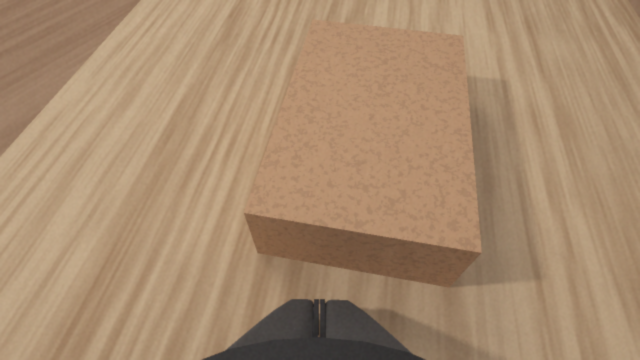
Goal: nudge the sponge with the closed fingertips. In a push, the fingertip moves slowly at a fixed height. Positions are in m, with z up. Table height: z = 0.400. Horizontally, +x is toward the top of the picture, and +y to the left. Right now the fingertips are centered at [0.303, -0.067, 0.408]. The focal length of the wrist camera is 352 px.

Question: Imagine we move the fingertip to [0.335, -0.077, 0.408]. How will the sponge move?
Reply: It slides along with almost no turn.

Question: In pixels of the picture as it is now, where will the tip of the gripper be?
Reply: [345, 225]
